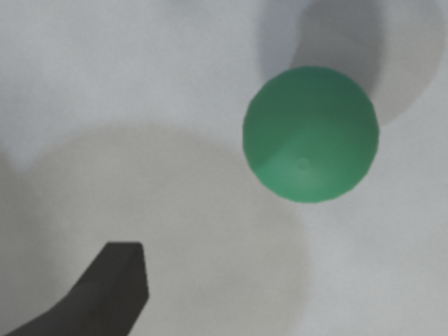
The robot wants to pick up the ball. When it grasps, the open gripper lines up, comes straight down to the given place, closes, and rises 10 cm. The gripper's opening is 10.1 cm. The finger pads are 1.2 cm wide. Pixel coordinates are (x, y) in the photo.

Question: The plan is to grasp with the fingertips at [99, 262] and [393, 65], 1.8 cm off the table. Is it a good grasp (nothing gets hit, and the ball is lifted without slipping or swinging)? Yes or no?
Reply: Yes
